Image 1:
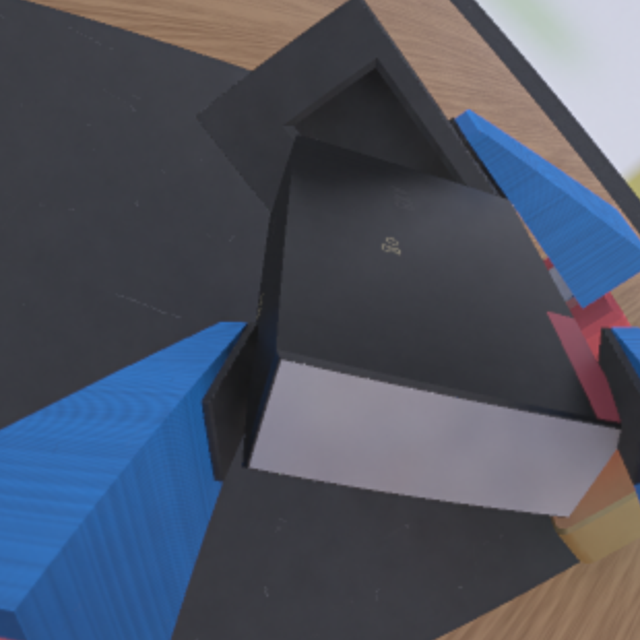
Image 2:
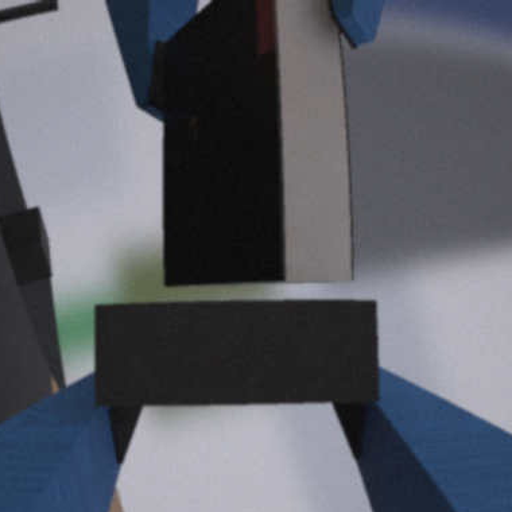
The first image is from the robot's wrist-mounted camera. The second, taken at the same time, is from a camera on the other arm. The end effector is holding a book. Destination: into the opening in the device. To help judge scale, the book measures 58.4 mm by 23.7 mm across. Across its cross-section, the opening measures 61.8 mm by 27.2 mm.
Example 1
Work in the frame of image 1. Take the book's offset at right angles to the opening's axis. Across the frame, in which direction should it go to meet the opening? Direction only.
right

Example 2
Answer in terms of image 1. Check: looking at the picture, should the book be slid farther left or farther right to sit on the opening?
Farther right

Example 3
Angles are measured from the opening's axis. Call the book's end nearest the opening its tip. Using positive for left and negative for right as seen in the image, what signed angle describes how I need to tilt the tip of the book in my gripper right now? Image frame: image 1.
-6°

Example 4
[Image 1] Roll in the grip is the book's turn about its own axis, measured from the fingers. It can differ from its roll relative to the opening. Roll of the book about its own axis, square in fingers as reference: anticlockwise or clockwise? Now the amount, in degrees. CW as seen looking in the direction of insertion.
21° clockwise

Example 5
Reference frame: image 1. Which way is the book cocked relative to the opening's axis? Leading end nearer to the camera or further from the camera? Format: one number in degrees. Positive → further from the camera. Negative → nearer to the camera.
-8

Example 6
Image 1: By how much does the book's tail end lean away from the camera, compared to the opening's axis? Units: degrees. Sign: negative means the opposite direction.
+8

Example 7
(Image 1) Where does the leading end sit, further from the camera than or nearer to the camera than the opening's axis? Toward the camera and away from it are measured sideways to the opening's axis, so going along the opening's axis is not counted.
Further

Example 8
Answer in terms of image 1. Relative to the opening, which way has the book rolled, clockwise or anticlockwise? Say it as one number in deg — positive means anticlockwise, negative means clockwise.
+35
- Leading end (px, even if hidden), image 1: (390, 206)
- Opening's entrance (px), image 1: (399, 188)
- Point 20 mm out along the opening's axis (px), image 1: (399, 209)
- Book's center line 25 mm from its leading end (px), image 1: (400, 252)
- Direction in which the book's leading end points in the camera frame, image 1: [-0.19, -0.55, 0.82]
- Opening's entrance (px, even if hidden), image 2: (258, 324)
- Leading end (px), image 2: (247, 284)
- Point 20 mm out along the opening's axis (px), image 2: (257, 254)
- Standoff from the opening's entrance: 11.4 mm
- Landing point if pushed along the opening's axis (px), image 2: (247, 324)
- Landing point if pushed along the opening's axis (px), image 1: (391, 194)
